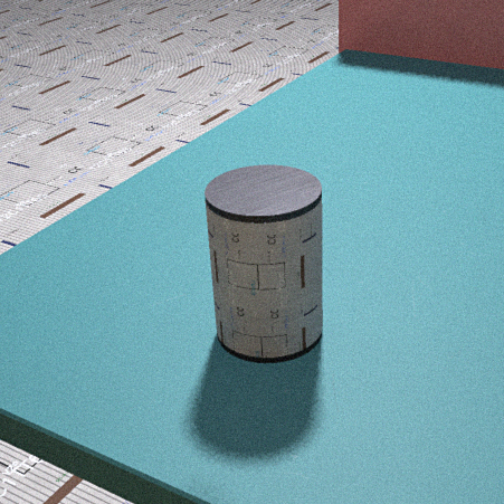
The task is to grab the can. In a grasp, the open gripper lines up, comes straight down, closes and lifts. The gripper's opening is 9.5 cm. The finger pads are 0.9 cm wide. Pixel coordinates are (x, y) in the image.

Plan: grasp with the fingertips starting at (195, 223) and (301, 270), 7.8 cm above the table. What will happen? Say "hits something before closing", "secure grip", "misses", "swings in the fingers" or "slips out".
secure grip
